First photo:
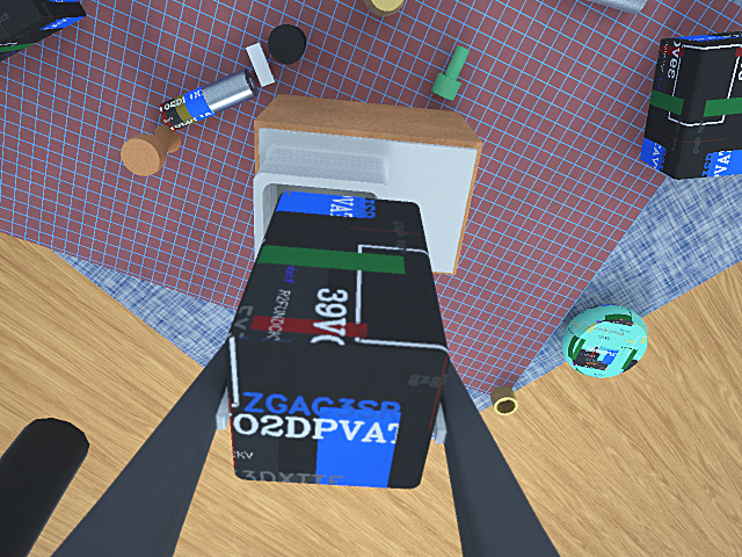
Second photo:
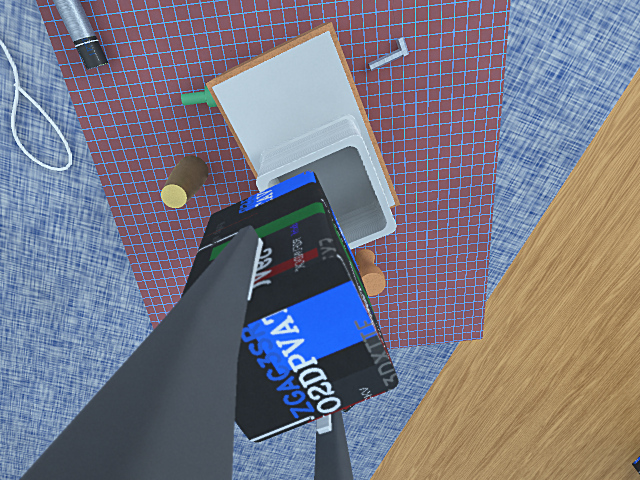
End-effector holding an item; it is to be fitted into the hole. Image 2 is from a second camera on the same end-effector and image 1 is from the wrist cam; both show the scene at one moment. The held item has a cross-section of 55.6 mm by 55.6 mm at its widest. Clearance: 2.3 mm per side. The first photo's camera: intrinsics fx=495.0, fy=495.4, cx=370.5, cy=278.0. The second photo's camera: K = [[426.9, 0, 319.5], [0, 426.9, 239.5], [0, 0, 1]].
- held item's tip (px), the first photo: [345, 257]
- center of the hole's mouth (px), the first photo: [319, 240]
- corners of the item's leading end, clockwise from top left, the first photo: [278, 190], [420, 202], [402, 314], [279, 305]
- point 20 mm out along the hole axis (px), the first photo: [315, 257]
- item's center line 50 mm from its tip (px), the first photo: [339, 333]
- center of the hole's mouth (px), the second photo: [328, 205]
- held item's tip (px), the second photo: [284, 240]
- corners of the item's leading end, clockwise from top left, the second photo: [206, 216], [312, 167], [356, 262], [260, 303]
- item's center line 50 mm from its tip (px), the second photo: [287, 294]
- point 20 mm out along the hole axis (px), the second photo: [330, 218]
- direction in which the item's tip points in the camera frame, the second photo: [-0.10, -0.42, 0.90]
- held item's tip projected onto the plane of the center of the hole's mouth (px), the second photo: [288, 198]
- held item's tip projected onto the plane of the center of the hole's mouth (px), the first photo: [349, 207]

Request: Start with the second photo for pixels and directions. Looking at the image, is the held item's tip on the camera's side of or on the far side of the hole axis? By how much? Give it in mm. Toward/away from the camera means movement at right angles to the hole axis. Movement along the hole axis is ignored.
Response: camera's side, 6.0 mm

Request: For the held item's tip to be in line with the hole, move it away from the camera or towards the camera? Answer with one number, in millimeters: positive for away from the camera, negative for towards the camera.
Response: 6.0

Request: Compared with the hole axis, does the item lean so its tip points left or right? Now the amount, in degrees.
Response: left, 3°

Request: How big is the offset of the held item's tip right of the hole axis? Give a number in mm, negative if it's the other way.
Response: -24.9

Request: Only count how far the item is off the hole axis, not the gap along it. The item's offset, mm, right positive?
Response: -24.9 mm

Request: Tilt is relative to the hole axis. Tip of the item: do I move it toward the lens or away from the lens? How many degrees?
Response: Toward the lens, 2°

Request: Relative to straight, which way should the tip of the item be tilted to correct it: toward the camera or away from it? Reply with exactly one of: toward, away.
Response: toward

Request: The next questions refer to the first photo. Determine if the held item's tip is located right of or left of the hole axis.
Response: right

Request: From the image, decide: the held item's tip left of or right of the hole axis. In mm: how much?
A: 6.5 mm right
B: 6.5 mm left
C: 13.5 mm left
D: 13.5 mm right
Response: D
